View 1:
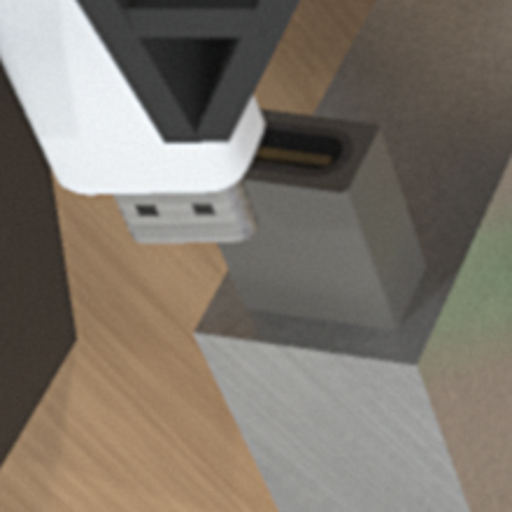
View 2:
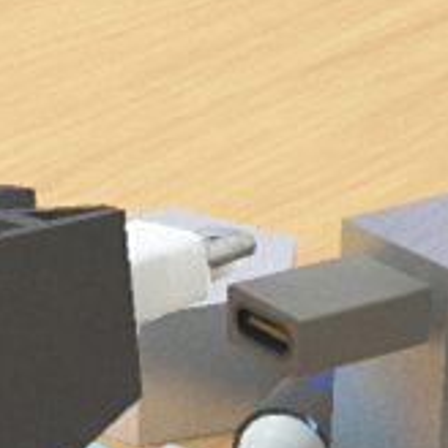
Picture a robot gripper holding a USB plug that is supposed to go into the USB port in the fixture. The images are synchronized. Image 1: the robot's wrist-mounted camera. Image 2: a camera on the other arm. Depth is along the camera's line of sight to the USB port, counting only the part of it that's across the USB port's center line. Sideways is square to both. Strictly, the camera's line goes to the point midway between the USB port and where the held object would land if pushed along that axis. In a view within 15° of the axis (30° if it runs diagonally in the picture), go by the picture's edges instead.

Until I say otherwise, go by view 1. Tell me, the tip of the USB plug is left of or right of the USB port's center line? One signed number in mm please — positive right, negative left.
-7
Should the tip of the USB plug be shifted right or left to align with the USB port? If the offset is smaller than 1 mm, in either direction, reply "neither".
right
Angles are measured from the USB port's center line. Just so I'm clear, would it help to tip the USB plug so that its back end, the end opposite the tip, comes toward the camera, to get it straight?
Yes
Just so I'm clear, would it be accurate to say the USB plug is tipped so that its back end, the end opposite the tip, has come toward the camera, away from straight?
No
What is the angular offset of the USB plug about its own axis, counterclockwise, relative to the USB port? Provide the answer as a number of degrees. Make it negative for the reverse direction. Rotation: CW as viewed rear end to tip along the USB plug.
10
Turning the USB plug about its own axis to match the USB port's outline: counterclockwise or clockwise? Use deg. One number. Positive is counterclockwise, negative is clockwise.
-10
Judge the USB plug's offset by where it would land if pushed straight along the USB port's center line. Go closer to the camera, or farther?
Farther.
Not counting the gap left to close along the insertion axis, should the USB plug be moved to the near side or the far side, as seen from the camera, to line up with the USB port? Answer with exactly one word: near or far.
far
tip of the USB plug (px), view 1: (196, 230)
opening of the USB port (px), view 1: (282, 147)
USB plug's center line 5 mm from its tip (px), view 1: (174, 177)
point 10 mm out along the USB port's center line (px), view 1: (245, 51)
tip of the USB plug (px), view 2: (231, 238)
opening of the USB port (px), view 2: (262, 330)
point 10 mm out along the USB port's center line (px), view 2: (178, 352)
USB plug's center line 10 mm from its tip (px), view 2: (147, 268)
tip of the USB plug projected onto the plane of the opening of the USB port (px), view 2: (266, 230)
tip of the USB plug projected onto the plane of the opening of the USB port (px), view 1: (213, 268)
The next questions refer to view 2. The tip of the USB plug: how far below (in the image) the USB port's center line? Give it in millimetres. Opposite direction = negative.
-9
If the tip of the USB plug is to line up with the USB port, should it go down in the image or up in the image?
down
